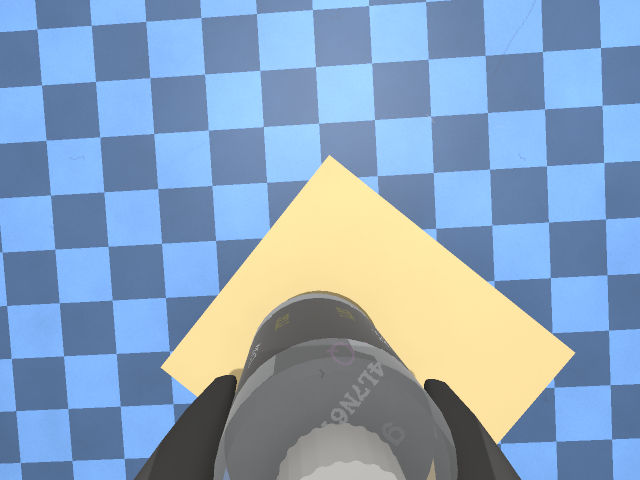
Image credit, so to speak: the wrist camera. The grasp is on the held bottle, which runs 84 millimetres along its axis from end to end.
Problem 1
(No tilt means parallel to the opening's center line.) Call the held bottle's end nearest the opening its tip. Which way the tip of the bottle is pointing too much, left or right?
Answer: It points too much to the left.

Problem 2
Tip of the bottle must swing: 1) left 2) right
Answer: 2

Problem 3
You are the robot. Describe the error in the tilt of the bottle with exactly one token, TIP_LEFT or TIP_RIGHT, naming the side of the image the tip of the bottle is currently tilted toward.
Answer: TIP_LEFT

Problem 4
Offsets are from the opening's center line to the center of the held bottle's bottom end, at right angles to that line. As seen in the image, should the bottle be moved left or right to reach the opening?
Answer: Right

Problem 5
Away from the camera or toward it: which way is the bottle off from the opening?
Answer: toward

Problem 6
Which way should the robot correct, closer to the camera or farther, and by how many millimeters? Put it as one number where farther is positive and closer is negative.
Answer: +2 mm
